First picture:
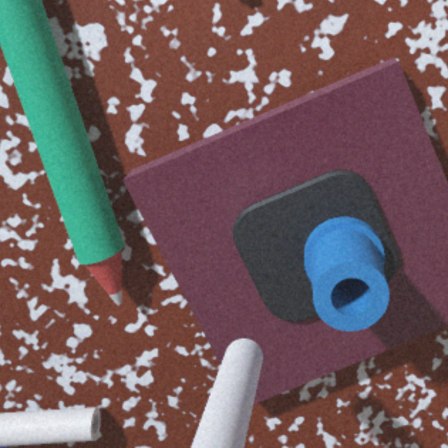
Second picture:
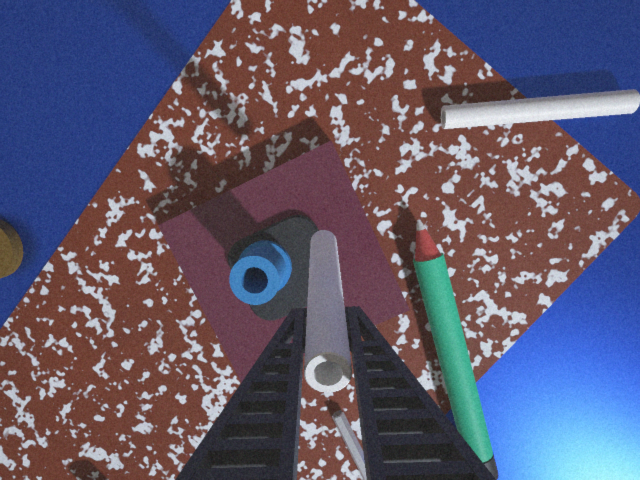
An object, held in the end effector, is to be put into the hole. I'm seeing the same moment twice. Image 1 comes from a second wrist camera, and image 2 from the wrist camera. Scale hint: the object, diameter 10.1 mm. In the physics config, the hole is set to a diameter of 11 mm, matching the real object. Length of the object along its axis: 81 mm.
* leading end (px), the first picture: (244, 357)
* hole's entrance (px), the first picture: (351, 296)
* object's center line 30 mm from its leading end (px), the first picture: (226, 418)
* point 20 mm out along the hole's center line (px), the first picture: (359, 340)
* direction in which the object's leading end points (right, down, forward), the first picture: [0.00, -0.03, 1.00]
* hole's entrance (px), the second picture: (254, 280)
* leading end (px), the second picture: (323, 242)
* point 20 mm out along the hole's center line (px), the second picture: (243, 294)
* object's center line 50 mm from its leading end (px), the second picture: (325, 303)
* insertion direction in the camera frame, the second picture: [0.05, -0.16, 0.99]
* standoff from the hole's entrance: 3.0 mm
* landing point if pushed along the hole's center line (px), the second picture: (323, 241)
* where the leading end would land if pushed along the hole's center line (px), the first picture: (244, 350)
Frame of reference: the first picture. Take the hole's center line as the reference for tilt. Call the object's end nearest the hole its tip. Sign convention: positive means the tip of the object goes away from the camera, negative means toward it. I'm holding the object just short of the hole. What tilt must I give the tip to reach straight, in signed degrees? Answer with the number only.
-10
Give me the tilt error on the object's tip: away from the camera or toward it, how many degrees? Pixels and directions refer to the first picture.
Away from the camera, 10°
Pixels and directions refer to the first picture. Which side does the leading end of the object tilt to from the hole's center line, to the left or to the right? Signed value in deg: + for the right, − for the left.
3
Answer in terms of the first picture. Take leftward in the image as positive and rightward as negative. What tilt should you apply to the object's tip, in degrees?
3°
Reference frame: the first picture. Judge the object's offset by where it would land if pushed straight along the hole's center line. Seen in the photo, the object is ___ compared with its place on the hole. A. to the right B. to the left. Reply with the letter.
B
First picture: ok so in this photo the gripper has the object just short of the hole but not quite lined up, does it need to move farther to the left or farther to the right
farther to the right
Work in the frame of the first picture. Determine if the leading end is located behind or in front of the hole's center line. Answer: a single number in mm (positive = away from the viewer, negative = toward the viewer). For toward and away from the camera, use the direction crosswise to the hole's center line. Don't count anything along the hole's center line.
15.1
